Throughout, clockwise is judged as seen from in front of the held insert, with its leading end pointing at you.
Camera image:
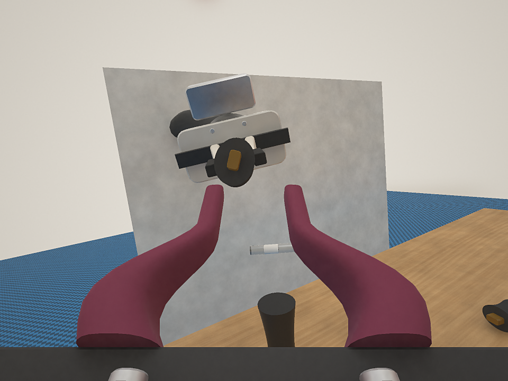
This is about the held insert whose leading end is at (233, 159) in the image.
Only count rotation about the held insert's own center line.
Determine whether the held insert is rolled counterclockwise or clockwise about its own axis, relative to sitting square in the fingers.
clockwise
